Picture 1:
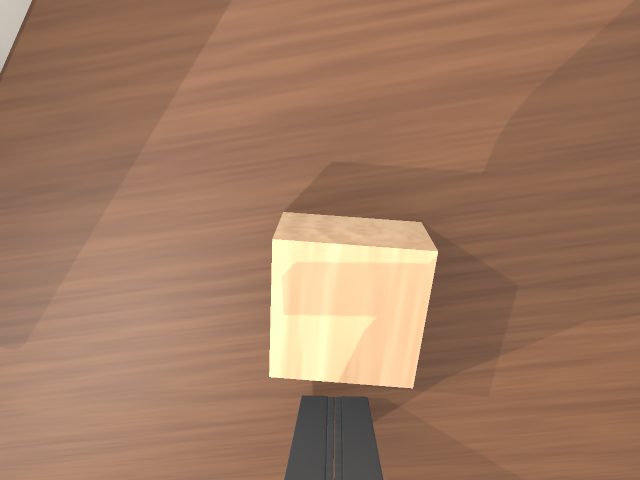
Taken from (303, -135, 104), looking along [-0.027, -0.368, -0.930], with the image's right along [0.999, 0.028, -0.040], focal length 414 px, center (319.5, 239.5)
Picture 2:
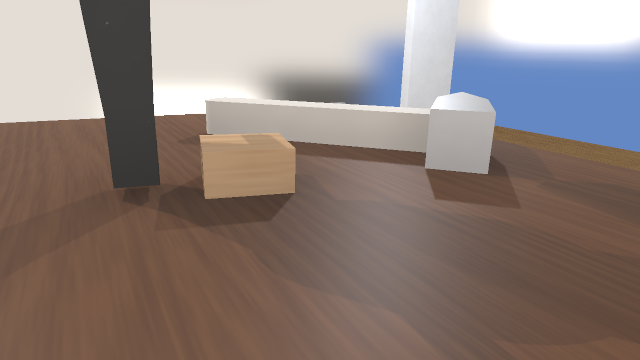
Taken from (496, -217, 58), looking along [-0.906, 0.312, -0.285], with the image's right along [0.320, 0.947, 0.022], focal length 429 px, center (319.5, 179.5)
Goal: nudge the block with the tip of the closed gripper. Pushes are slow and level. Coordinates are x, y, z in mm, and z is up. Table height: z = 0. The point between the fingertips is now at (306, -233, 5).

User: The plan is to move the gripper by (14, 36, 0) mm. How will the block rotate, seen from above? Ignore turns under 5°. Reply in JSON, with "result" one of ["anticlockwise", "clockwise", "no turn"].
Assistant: {"result": "anticlockwise"}
